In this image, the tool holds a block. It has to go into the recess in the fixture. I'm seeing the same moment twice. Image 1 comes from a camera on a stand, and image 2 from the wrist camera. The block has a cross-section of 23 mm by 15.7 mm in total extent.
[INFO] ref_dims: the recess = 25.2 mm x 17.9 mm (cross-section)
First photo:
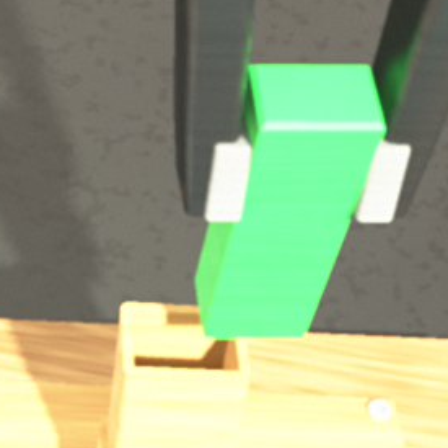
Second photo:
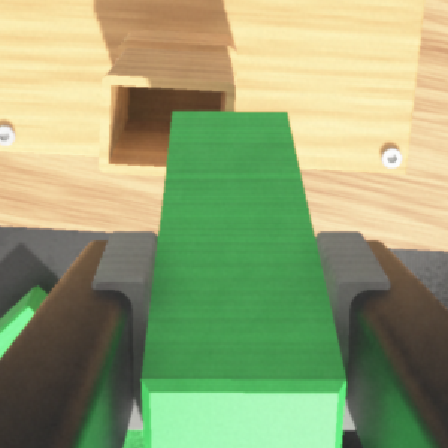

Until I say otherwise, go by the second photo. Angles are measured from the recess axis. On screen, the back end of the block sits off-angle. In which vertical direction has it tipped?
Down

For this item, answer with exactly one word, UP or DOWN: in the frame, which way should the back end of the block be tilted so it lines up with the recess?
UP

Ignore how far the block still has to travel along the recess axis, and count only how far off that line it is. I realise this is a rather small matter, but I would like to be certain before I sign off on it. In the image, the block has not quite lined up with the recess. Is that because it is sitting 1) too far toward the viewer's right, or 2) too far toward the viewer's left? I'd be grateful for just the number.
1

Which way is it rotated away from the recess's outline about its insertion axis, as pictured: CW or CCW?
CCW

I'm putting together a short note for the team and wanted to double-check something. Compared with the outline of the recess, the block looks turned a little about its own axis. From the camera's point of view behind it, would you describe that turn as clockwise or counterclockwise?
Counterclockwise

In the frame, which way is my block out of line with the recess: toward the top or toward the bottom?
bottom

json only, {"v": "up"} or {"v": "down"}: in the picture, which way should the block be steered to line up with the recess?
{"v": "up"}

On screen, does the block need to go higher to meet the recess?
Yes
